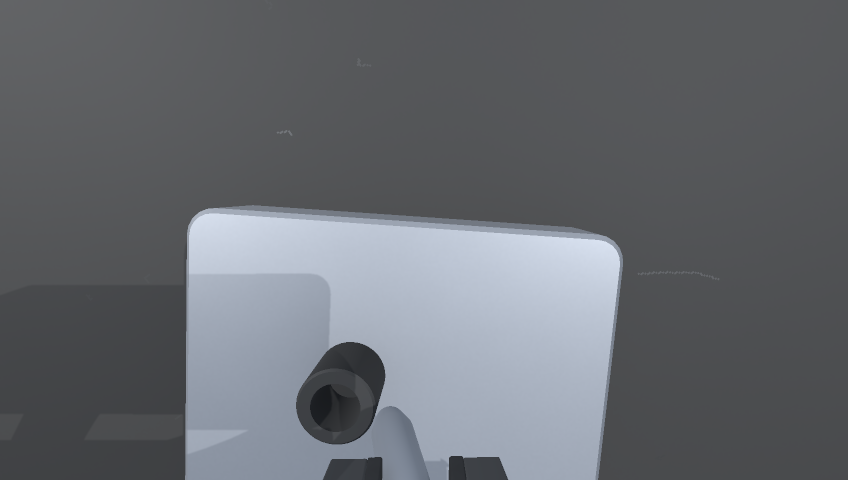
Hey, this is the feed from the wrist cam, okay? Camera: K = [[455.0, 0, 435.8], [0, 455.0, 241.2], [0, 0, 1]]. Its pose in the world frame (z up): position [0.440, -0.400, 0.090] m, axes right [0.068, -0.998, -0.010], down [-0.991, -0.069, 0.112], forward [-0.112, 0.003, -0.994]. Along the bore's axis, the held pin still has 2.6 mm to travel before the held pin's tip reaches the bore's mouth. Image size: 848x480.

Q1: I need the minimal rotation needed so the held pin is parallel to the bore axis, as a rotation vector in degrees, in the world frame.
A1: [-14, 2, 0]
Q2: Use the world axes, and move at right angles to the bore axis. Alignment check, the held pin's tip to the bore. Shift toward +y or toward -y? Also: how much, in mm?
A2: +y, 9.7 mm
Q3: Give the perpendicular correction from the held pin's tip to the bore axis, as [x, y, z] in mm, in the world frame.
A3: [-0.1, 9.7, 0.0]
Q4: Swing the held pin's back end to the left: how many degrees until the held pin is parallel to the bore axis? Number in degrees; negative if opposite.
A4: 14.0
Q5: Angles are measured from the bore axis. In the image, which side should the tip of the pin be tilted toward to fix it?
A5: Right
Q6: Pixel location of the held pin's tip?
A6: (389, 418)
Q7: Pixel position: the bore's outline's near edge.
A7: (343, 385)
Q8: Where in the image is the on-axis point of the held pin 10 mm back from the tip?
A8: (398, 455)
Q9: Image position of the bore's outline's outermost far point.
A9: (327, 430)
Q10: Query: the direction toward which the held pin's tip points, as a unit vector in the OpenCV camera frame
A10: [-0.23, -0.17, 0.96]
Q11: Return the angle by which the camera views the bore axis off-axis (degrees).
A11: 29.1°
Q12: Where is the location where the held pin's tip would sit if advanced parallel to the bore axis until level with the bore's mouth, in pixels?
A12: (391, 411)
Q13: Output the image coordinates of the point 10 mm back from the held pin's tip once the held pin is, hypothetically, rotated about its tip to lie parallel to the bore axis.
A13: (381, 452)
